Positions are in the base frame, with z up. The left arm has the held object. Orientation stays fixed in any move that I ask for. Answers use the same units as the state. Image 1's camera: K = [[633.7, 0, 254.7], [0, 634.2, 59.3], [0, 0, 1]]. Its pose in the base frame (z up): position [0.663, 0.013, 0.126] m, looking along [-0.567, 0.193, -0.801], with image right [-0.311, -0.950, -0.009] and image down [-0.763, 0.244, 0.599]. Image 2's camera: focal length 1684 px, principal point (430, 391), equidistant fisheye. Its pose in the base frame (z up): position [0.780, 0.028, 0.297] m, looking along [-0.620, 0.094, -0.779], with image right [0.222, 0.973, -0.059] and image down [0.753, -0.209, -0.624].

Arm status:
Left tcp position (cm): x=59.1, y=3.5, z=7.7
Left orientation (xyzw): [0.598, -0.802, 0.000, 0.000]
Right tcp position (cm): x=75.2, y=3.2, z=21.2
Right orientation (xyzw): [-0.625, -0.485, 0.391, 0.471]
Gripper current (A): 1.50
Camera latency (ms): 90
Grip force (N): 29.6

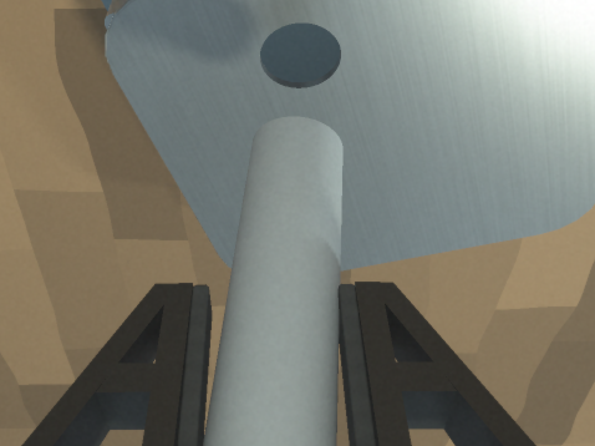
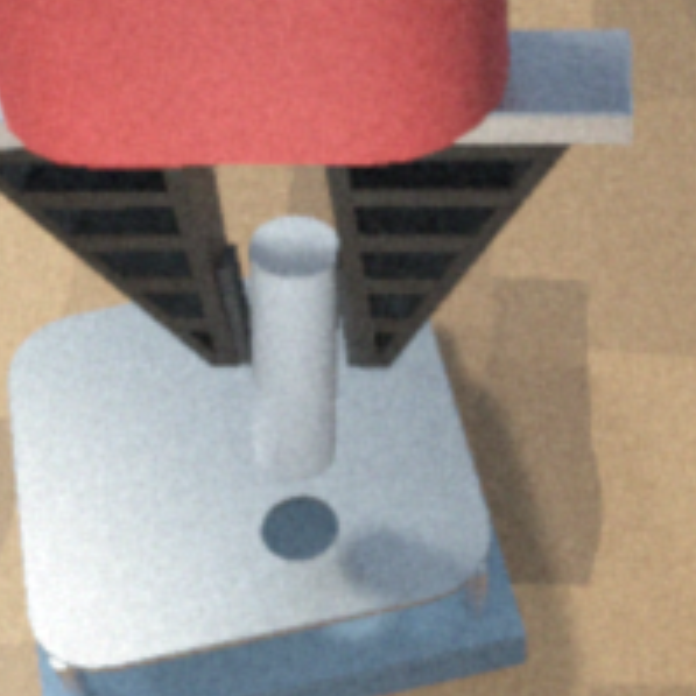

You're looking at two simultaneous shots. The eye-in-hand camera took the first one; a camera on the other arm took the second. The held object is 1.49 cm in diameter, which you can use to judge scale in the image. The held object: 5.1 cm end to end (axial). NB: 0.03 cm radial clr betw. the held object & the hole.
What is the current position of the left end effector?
x=59.1, y=3.5, z=7.7
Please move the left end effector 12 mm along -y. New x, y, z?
x=59.1, y=2.3, z=7.7
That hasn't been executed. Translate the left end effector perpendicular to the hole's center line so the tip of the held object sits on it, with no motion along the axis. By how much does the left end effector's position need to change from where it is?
x=0.2, y=-0.2, z=0.0
